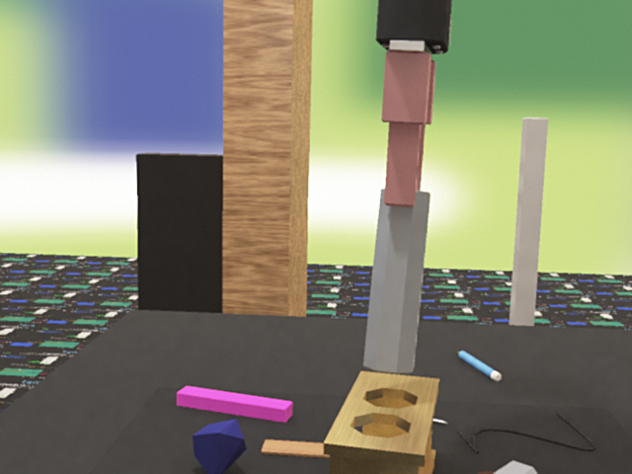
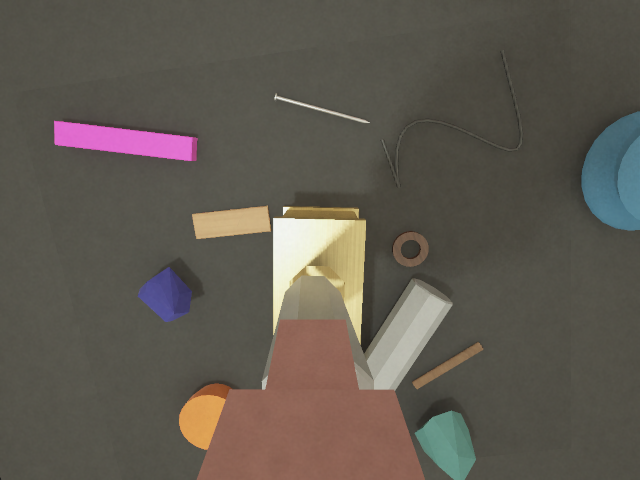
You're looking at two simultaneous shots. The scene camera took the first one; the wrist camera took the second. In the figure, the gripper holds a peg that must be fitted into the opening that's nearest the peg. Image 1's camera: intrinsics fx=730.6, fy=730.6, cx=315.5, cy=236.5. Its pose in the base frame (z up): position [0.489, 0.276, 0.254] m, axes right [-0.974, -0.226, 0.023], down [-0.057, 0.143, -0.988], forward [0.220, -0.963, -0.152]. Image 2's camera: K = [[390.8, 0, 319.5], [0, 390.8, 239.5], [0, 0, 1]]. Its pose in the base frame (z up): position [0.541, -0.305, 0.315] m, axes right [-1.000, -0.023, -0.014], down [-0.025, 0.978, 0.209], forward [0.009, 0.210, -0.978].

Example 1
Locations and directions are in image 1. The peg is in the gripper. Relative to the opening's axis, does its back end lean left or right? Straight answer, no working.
Right
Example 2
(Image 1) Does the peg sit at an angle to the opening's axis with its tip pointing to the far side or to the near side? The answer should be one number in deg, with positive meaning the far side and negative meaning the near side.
-6.7
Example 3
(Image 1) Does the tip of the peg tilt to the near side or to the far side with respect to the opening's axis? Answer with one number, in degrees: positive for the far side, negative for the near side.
-6.7
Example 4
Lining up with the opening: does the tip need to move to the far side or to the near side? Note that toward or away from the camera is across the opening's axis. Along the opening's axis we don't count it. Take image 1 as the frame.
Near side
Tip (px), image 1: (388, 367)
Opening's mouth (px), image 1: (390, 397)
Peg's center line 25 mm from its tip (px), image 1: (392, 332)
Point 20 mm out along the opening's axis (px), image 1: (391, 370)
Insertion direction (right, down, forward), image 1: [-0.02, 0.99, 0.15]
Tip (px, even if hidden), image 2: (312, 302)
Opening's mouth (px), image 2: (316, 292)
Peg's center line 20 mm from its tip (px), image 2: (313, 311)
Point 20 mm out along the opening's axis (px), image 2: (316, 303)
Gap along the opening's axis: 21.5 mm
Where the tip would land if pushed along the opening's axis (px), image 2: (313, 290)
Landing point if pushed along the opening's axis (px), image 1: (387, 397)
